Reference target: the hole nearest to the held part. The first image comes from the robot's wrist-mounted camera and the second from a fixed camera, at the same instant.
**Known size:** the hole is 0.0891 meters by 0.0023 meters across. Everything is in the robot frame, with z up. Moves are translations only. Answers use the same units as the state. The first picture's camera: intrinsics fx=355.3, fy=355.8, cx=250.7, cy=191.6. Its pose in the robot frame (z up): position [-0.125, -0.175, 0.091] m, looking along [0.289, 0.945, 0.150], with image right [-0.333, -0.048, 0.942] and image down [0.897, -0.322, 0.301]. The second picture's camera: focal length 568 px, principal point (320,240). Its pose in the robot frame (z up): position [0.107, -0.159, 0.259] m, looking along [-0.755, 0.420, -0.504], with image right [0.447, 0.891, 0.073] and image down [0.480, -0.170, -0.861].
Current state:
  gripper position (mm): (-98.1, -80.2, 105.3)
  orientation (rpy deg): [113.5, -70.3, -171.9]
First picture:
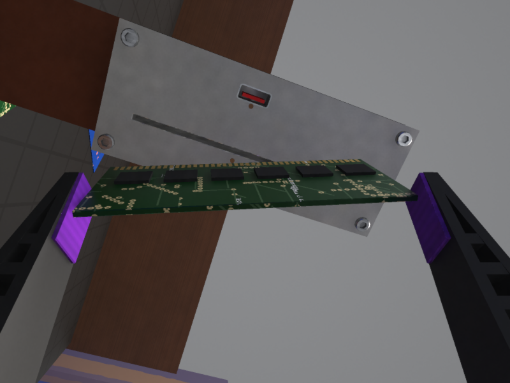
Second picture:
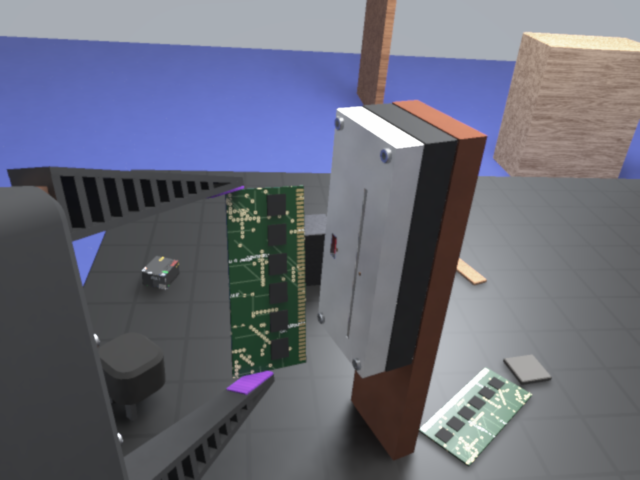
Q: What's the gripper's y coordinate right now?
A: -80.2
